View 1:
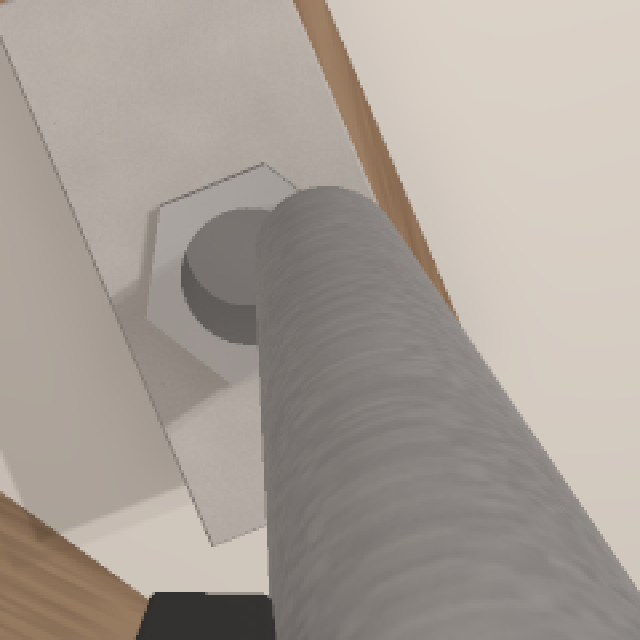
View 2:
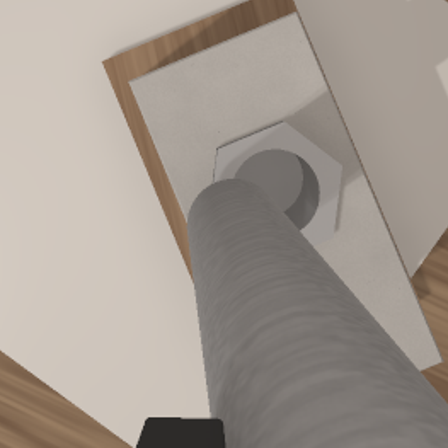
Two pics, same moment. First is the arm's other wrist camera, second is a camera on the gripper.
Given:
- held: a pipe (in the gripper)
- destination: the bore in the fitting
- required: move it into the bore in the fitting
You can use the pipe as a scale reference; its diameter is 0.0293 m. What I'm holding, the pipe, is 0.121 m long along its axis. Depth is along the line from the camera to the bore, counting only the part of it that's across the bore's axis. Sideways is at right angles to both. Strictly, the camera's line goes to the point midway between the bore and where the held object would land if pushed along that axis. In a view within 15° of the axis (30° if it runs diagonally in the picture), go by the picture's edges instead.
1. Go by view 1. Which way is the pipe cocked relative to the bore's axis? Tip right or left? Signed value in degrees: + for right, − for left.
2
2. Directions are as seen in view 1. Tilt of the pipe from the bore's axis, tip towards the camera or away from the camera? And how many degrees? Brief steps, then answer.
Tip at (327, 258)
50 mm back along its center line: (366, 375)
If it were straight, that would be at (374, 365)
The difference has a component of 7.3 px away from the camera
At about 7.22 px/mm, that's 7.3 / 7.22 = 1.0 mm
Its rear end leans asin(1.0 / 50) = 1° that way, so its tip points towards the camera
Answer: 1° towards
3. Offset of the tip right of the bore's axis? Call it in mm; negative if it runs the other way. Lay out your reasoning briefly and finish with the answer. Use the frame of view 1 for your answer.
Tip at (327, 258), bore at (249, 276)
Gap along the axis ≈ 10.9 mm
Pushed straight in, it lands at (320, 243)
Its miss has a component of 77.0 px right
Scale that way ≈ 4.68 px/mm
Offset = 77.0 / 4.68 = 16.5 mm
Answer: 16.5
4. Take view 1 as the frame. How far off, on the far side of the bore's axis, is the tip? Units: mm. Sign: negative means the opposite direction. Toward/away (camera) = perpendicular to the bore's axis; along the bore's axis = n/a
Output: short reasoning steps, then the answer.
View 1: tip at (327, 258), bore at (249, 276)
View 2: tip at (233, 225), bore at (275, 193)
Let g be the gap along the axis, d the offset away from view 1's camera, and s the offset to the right in view 1
s ≈ 16.4 mm
In view 1 it looks -2.1 mm out along the axis: 0.31 g + 0.94 d - 0.14 s = -2.1
In view 2 it looks 0.5 mm out along the axis: 0.3 g - 0.89 d - 0.35 s = 0.5
Solving: g = 10.8 mm, d = -3.4 mm
Answer: -3.4
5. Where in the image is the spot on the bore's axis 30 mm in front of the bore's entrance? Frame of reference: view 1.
(255, 330)
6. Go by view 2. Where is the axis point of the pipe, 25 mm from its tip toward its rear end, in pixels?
(245, 253)
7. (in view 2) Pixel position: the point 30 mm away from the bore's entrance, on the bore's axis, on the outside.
(295, 221)
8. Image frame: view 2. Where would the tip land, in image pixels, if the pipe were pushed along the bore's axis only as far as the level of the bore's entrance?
(230, 215)
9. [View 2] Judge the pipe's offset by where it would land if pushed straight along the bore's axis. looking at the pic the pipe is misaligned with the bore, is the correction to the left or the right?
to the right
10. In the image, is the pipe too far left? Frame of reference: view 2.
Yes
